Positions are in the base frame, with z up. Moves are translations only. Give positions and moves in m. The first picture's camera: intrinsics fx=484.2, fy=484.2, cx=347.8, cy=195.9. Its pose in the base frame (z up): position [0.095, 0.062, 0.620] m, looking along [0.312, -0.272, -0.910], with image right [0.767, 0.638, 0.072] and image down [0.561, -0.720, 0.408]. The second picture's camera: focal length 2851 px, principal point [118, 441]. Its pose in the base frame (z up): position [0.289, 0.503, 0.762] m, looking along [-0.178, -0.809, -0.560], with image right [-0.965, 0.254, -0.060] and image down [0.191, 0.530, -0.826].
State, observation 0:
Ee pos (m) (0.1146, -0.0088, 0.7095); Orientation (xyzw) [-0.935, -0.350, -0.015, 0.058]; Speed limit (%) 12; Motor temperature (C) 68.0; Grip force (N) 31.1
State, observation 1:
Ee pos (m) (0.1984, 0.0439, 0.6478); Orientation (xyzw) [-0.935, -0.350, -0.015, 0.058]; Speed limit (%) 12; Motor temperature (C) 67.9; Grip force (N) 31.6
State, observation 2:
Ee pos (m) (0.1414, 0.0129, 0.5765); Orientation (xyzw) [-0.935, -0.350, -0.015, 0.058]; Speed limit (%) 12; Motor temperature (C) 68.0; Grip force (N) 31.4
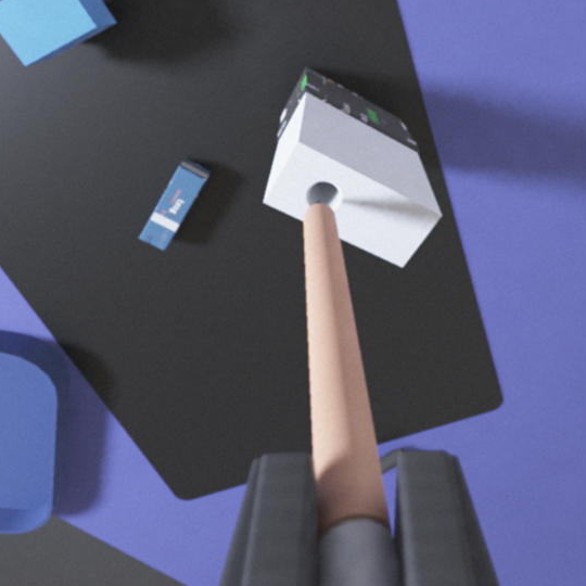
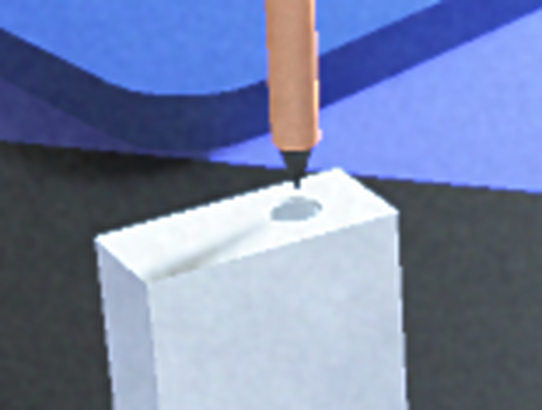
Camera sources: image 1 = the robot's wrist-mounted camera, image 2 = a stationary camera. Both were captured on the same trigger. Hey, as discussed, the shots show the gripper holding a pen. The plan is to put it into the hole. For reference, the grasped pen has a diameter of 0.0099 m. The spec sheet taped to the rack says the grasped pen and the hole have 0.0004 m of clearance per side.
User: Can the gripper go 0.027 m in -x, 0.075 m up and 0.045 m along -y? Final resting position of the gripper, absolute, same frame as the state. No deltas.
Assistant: (0.1144, -0.0321, 0.6515)
